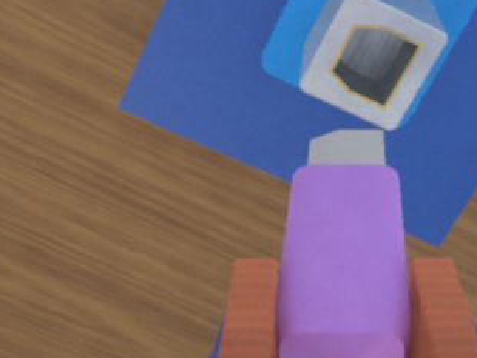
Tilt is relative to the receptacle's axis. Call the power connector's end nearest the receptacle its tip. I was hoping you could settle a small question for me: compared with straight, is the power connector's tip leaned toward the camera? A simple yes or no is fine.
Yes
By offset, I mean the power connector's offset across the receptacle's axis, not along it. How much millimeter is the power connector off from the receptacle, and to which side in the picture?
7.7 mm to the left
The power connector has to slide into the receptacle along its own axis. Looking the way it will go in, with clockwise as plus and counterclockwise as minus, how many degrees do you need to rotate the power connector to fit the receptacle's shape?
+28°
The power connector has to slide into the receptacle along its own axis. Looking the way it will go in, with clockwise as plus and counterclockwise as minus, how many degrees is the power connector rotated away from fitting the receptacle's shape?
-28°
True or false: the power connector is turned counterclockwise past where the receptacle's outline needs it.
True
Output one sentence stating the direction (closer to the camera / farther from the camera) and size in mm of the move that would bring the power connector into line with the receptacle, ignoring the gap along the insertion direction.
Move it 11.8 mm closer to the camera.
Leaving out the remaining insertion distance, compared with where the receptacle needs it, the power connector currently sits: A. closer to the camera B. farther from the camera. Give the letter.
B
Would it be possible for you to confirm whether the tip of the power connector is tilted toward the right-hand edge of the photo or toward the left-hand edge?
It is tilted toward the right-hand edge.
